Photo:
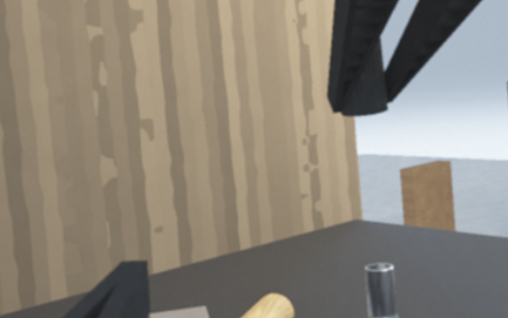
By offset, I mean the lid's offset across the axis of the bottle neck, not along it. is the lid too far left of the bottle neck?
yes
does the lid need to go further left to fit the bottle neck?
no
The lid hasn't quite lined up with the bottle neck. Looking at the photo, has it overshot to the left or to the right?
It has overshot to the left.
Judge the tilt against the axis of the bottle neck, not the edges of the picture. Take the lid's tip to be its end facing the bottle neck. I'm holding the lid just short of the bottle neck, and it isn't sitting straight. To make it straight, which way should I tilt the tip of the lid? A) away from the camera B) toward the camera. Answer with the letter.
B
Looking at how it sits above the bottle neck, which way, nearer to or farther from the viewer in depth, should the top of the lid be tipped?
Away from the viewer
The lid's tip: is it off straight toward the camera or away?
Away, by 6.0°.
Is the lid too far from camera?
No
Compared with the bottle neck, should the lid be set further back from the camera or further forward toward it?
Further back
